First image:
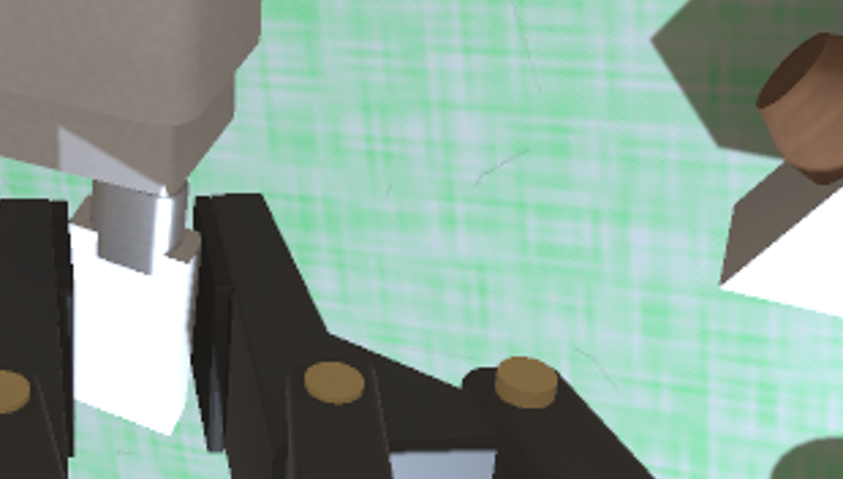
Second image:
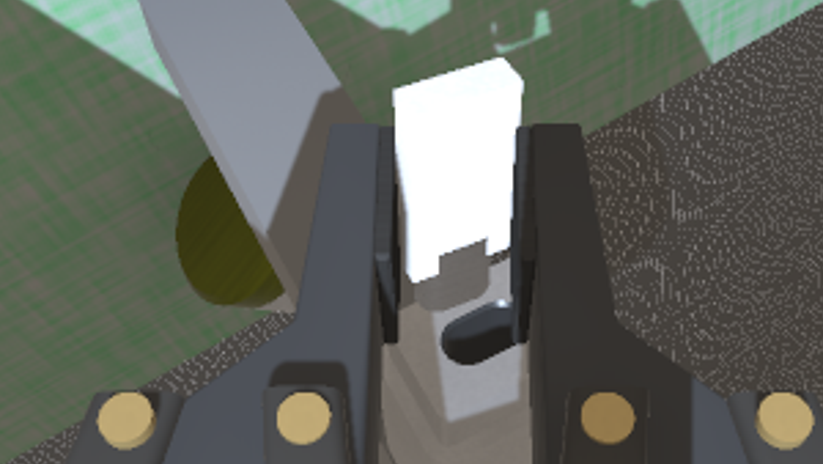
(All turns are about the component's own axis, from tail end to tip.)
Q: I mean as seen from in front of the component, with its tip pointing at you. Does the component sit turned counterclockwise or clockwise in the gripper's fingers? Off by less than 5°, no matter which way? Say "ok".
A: Clockwise

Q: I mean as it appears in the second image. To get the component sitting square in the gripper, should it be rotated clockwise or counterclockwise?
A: Clockwise

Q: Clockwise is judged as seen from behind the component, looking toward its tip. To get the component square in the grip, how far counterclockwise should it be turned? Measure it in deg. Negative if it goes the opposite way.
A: -28

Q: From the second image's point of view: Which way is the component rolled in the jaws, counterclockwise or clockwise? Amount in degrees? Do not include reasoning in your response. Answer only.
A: 28° counterclockwise
